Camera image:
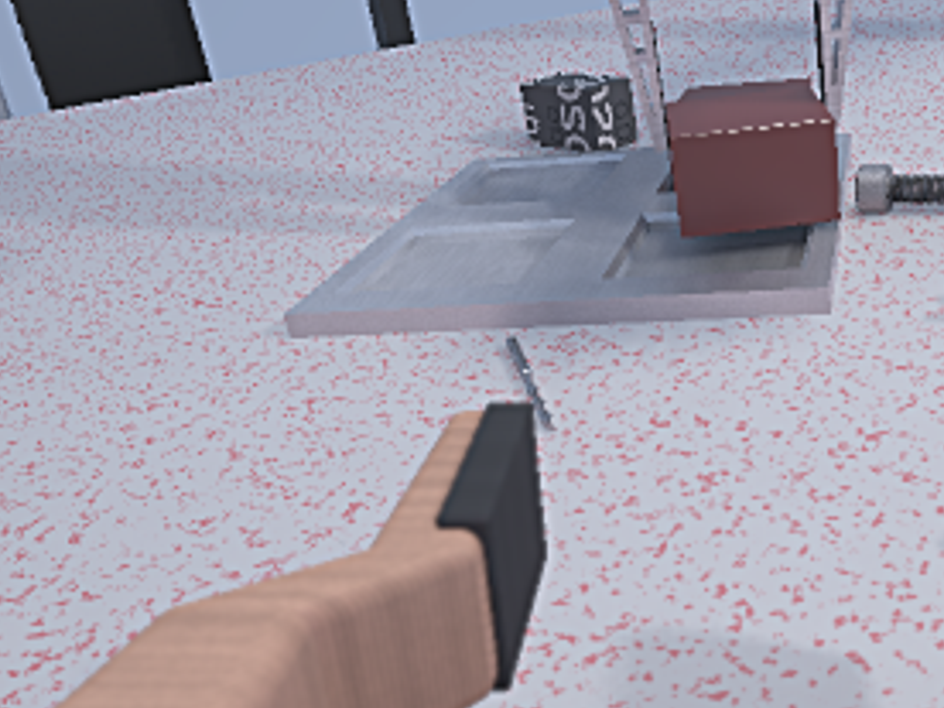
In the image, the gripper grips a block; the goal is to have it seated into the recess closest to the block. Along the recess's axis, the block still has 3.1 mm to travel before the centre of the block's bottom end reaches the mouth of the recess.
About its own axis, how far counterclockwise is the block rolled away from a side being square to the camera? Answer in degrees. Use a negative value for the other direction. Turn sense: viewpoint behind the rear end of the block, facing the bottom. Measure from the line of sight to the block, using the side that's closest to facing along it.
4.5

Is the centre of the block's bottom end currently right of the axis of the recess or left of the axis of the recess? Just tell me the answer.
right

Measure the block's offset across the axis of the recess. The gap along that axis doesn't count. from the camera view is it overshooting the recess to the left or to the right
to the right

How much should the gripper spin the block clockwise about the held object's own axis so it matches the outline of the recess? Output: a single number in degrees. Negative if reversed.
12.4

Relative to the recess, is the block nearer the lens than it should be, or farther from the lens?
Farther
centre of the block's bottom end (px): [753, 206]
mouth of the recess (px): [717, 238]
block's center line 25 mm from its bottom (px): [746, 126]
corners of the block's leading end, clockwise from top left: [674, 193], [816, 177], [841, 220], [681, 238]
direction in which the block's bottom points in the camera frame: [0.09, 0.90, 0.42]
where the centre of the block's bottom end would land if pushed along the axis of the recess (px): [754, 215]
